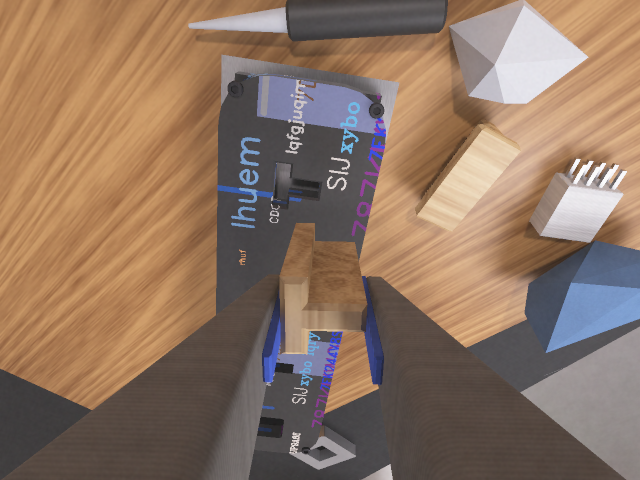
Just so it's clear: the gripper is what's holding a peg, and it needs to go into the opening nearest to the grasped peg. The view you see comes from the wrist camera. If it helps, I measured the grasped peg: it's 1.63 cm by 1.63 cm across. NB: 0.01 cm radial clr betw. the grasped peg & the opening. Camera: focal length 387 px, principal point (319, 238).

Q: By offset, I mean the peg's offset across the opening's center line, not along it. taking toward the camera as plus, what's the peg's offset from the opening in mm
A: -2 mm
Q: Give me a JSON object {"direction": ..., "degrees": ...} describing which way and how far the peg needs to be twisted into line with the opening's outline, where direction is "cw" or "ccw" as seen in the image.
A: {"direction": "cw", "degrees": 8}
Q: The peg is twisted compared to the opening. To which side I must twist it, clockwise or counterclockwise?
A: Clockwise
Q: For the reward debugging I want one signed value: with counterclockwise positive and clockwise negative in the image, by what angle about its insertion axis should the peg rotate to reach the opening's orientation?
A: -8°
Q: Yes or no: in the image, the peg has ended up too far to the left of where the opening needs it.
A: No
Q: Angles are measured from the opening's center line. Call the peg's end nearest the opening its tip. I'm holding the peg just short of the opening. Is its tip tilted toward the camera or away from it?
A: Away from the camera.
